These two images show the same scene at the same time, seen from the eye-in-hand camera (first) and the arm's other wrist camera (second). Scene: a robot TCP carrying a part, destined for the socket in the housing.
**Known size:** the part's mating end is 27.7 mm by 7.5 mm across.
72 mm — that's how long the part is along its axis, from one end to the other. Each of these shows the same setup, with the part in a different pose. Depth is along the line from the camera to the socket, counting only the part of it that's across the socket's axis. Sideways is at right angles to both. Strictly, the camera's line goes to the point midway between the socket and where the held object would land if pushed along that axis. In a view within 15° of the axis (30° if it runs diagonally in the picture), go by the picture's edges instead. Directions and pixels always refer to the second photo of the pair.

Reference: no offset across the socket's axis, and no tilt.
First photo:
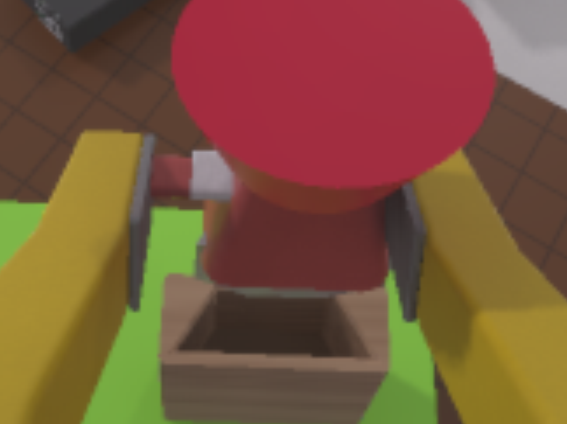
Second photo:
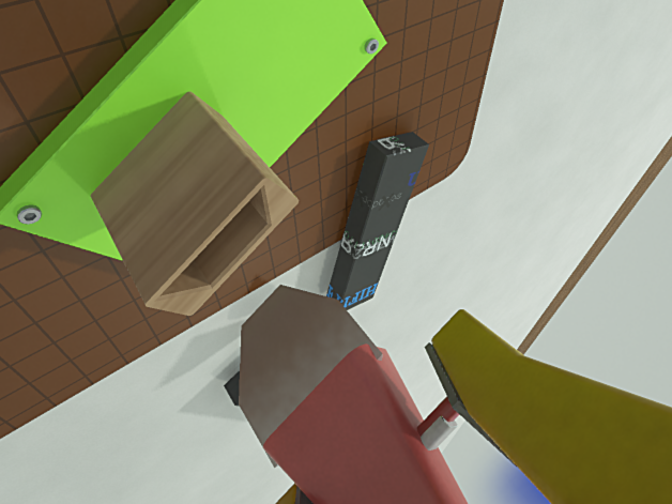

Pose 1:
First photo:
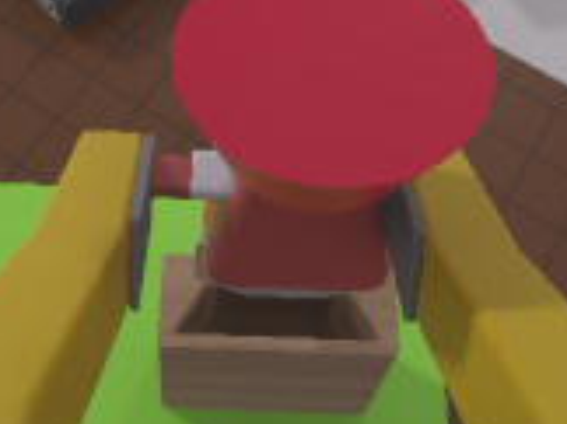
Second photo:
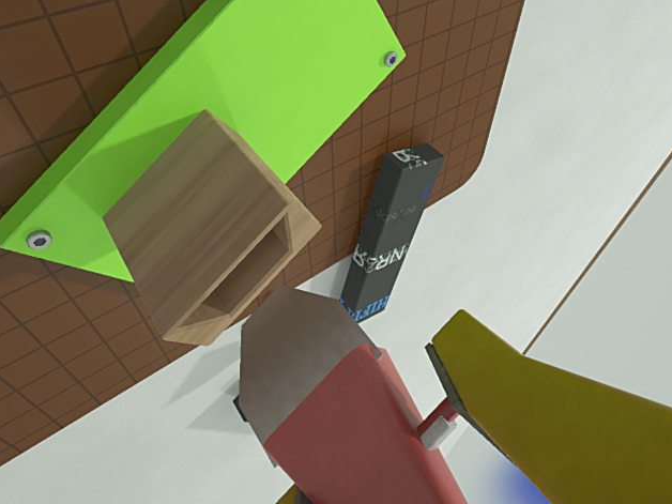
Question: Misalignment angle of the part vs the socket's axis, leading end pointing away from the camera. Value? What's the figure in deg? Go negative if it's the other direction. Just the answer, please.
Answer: 0
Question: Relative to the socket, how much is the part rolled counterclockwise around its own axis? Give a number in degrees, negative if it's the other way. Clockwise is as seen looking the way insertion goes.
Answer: 0
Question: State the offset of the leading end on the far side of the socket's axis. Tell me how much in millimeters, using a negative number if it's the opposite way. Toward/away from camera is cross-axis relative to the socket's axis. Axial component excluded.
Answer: -0.1
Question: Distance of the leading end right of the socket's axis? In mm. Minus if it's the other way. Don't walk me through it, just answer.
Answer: 0.0

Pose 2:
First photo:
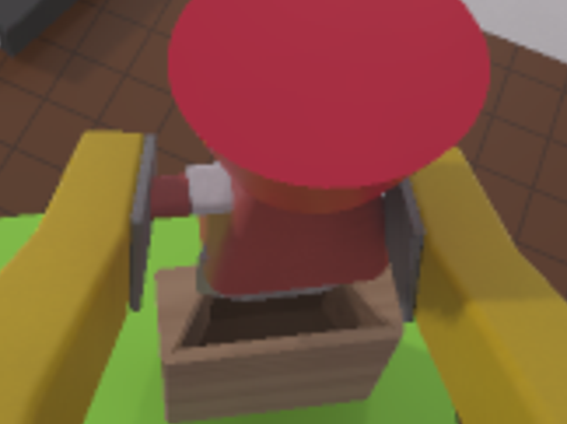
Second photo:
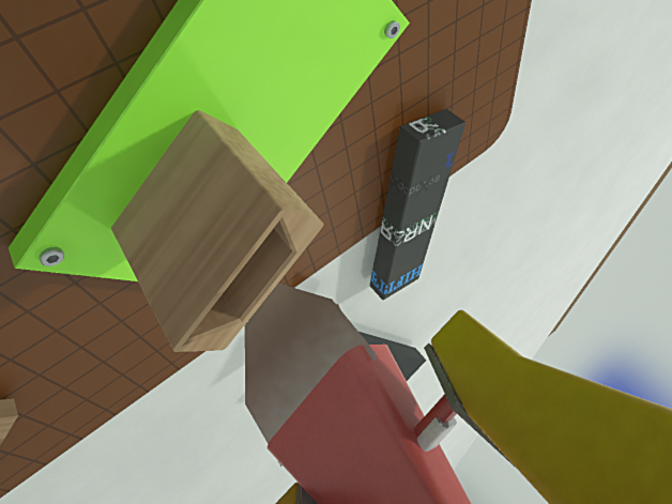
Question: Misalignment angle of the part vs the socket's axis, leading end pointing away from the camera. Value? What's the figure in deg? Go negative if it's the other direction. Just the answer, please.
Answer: 0
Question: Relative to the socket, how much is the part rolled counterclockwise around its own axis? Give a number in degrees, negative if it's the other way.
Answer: 0
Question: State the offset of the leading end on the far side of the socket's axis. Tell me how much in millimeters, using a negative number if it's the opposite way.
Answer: 0.5
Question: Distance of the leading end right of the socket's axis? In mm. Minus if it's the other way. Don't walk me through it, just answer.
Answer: 0.3

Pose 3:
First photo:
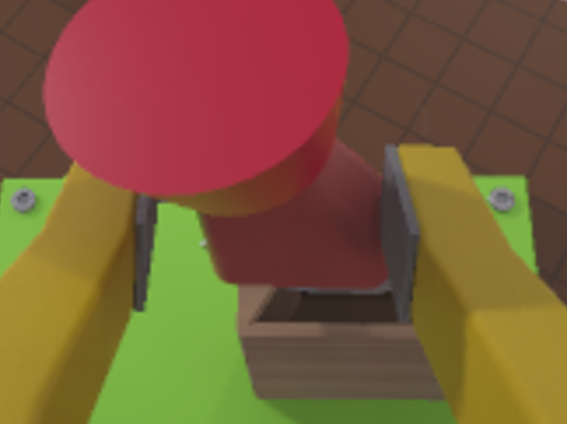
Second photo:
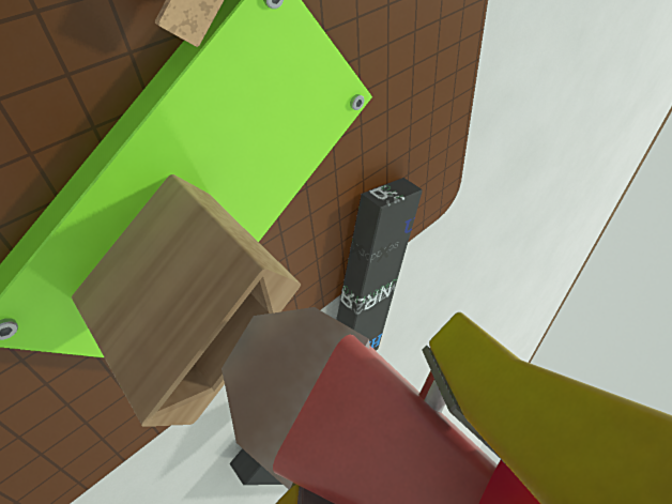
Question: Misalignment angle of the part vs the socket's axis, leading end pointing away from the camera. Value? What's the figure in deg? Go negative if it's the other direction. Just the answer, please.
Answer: 5
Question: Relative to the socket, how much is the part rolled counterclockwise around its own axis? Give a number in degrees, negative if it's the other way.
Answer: -6
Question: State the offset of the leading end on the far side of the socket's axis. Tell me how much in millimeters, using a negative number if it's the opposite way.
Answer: -1.2
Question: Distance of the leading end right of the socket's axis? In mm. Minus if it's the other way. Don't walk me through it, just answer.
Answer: 3.2

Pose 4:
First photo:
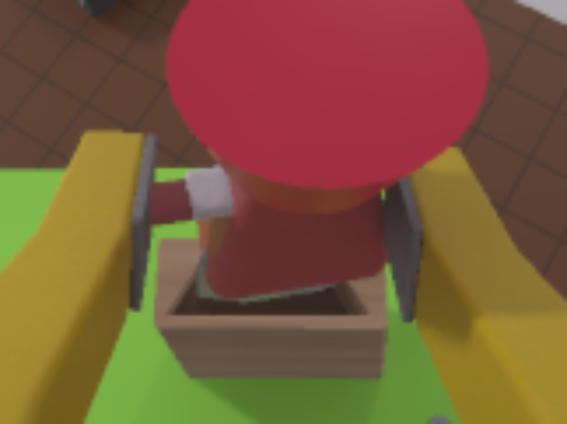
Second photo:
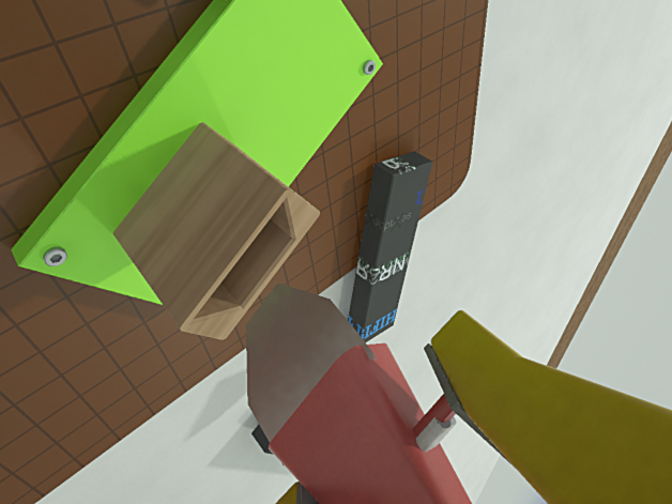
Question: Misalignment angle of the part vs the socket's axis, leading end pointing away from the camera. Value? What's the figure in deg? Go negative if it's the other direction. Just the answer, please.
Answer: -5
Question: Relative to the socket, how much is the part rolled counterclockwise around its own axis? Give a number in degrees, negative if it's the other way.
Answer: 11
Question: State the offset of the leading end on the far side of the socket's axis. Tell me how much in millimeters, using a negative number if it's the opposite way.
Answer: -3.4
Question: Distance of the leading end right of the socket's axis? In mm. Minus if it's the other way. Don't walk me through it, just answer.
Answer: -3.5
